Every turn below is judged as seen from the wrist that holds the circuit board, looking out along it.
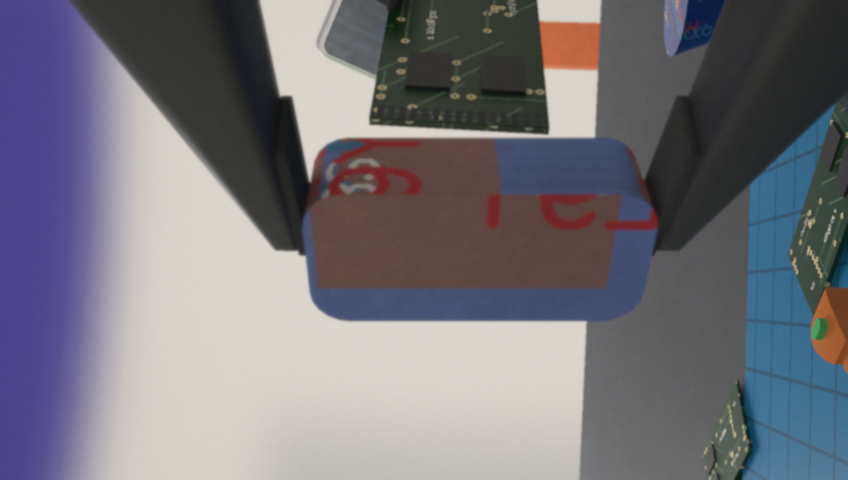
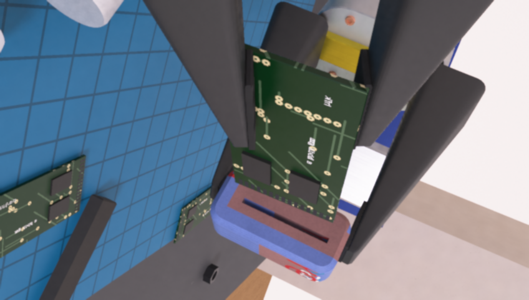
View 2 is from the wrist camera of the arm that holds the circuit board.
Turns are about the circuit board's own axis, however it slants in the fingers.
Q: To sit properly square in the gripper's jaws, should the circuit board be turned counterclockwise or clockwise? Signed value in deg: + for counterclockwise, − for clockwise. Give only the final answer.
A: 24.8
